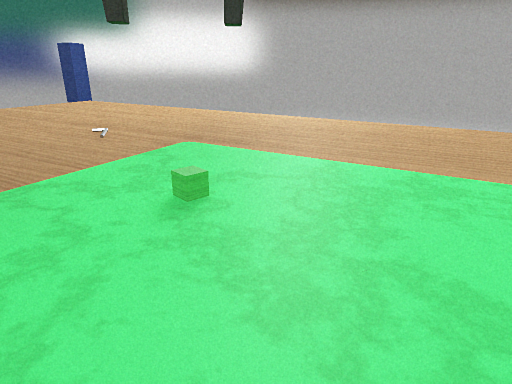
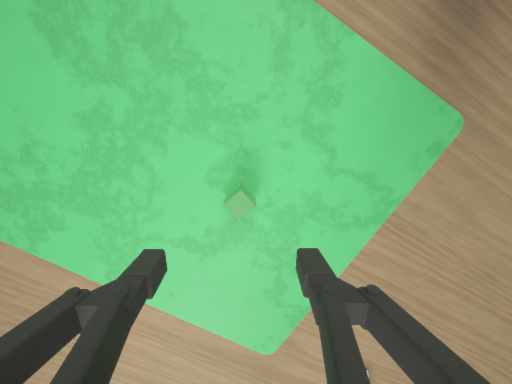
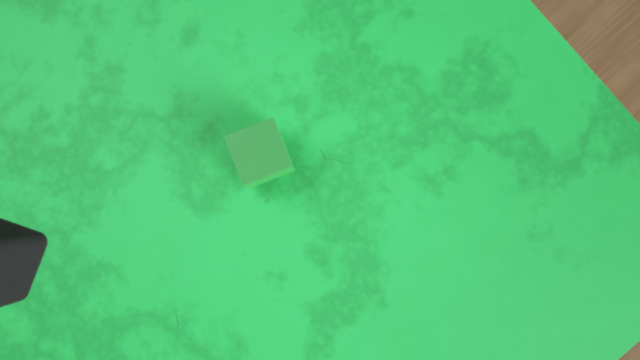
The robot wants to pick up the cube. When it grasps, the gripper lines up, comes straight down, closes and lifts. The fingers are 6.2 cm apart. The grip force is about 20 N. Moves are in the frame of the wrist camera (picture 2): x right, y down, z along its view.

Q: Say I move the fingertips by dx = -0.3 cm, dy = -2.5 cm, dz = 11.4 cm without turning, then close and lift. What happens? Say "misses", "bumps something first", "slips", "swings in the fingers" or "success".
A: success

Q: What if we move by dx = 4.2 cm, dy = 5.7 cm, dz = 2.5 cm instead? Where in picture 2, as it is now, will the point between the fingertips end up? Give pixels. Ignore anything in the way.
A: (307, 346)

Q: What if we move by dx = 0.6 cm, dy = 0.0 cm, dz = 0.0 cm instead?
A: (243, 259)

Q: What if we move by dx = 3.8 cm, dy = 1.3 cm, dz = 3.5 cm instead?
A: (298, 265)

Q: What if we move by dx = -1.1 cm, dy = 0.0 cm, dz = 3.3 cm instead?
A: (219, 245)

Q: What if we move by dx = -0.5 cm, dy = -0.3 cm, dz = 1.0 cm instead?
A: (223, 249)

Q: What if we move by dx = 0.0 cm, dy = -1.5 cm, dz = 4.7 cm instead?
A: (238, 217)

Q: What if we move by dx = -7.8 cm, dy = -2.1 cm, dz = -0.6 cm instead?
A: (60, 217)
